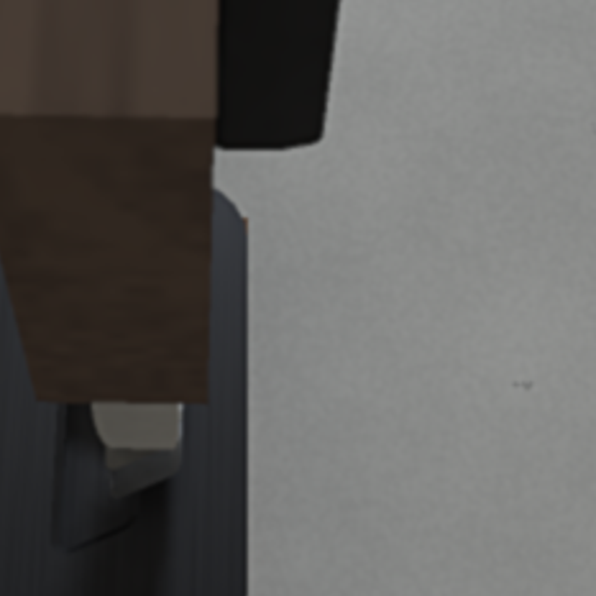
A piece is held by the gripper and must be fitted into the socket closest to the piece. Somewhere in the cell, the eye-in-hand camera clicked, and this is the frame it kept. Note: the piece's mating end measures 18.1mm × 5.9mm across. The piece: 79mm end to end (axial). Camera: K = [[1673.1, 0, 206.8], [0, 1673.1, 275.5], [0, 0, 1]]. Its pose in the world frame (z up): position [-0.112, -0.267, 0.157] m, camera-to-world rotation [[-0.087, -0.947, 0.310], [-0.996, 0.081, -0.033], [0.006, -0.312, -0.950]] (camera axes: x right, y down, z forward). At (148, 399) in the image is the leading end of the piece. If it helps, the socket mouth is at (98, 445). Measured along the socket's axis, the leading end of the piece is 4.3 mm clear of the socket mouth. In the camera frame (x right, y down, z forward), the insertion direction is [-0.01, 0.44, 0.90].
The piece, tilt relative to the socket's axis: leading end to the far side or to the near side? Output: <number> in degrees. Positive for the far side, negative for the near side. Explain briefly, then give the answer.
If it were straight, the piece would be seen about 22° from end-on
It's seen about 19° from end-on
Its rear end leans 22 - 19 = 3° to the near side, so its leading end points to the far side
So: +3

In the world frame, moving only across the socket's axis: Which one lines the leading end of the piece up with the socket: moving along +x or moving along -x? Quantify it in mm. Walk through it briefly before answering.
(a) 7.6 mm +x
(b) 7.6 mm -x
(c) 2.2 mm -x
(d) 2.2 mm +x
Move right ≈ -4.8 mm, along [0.03, -1.00, -0.02]
Move to the far side ≈ -2.1 mm, along [0.99, 0.03, -0.13]
x: -4.8 × 0.03 + -2.1 × 0.99 = -2.2 mm
So: c

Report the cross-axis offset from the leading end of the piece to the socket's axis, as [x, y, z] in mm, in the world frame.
[-2.2, 4.7, 0.4]

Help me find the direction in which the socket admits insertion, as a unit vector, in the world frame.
[-0.13, 0.01, -0.99]

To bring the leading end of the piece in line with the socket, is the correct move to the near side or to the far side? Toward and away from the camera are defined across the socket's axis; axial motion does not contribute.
Near side

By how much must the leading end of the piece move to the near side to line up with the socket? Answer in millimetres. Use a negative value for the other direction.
+2.1
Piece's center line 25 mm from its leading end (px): (140, 286)
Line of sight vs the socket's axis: 20 degrees
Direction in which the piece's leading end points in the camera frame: [-0.01, 0.40, 0.92]
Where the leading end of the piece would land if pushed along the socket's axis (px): (149, 417)
